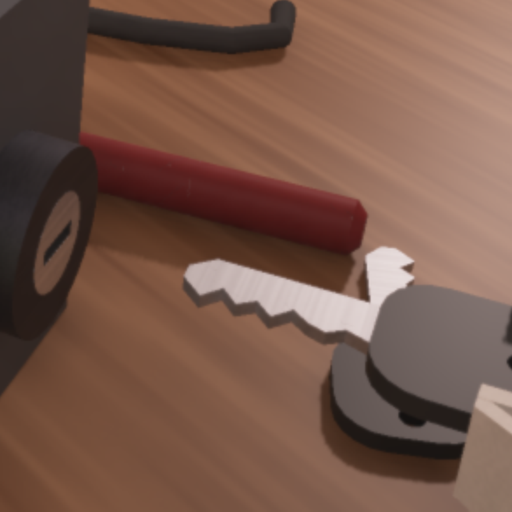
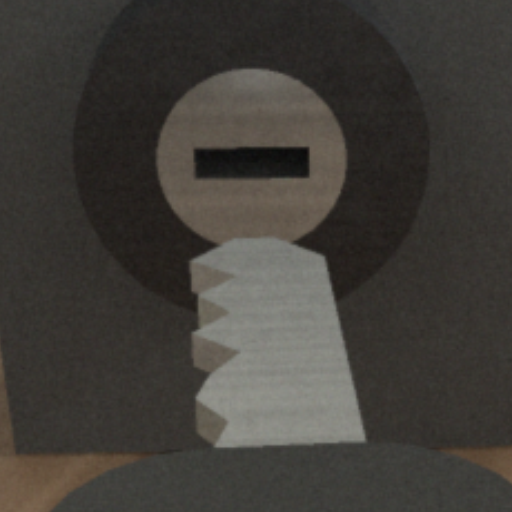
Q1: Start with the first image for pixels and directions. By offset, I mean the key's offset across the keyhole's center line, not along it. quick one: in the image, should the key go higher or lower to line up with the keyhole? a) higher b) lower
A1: b
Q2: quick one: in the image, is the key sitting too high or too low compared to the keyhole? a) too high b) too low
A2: a
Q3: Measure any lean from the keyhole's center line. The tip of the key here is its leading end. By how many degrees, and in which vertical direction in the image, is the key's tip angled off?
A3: 1.6° down
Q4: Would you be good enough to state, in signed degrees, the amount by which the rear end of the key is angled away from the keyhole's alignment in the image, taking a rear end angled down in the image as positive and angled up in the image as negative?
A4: -1.6°
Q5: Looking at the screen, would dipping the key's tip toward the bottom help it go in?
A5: No
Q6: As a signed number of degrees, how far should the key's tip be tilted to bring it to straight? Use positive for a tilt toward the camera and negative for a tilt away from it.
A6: -2.4°
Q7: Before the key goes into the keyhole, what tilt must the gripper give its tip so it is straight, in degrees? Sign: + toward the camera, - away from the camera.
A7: -2.4°
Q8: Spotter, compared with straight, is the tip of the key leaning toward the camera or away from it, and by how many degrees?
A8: Toward the camera, 2.4°
